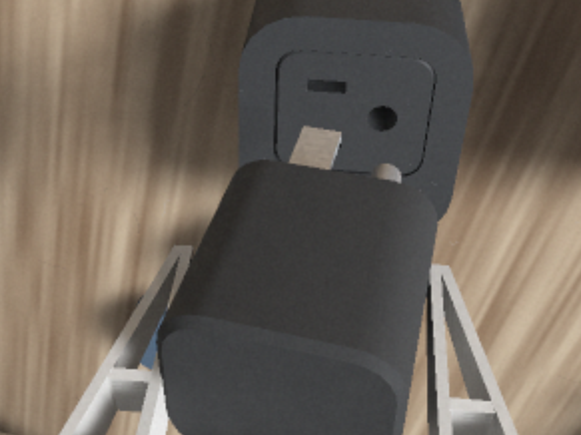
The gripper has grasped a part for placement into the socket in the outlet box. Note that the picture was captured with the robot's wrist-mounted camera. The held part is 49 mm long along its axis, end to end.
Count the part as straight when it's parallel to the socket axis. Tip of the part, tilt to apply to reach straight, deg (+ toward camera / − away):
-2°
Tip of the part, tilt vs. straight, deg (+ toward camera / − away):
2°
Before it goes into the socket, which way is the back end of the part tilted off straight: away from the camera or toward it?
The back end is tilted 2° away from the camera.
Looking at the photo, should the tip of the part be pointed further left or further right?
It should be pointed further left.
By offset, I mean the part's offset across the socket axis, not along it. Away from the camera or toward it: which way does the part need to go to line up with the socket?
away
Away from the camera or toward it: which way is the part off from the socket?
toward
